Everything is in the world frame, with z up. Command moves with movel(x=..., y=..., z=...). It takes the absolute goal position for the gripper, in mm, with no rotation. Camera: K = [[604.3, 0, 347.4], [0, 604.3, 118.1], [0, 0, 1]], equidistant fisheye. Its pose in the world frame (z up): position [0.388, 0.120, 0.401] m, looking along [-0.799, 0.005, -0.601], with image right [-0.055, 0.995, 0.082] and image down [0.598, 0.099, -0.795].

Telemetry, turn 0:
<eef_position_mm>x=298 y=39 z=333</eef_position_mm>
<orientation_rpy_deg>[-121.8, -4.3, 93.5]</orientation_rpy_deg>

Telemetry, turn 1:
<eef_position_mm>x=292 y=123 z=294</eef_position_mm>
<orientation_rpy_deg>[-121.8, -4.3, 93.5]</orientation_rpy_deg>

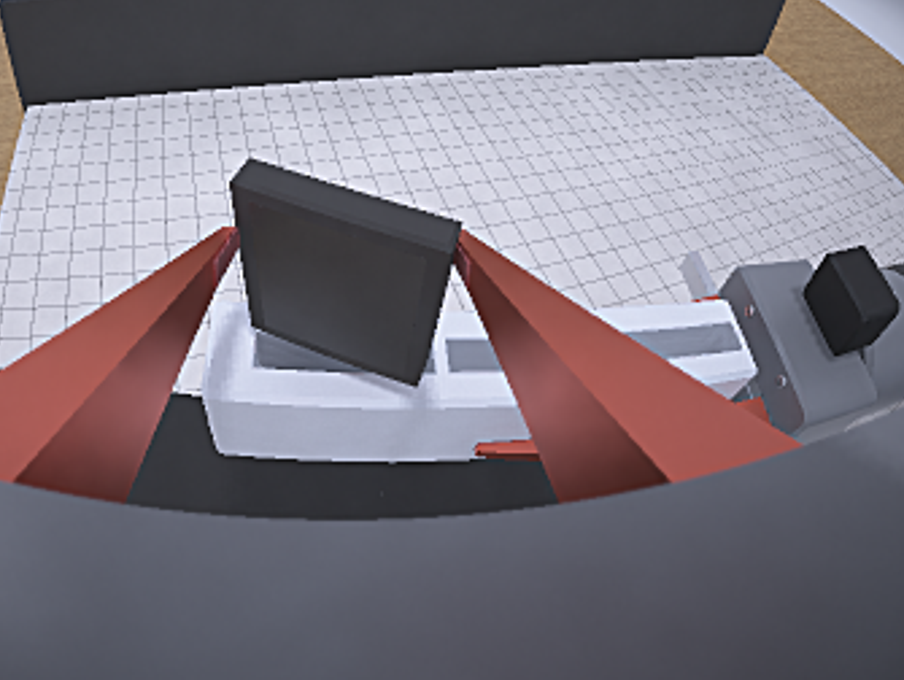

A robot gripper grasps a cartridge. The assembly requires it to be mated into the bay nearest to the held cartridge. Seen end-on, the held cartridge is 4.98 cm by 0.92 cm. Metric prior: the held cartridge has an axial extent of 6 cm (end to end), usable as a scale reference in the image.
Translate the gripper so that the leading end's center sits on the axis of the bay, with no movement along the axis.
movel(x=290, y=125, z=294)

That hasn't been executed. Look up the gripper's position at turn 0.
x=298 y=39 z=333
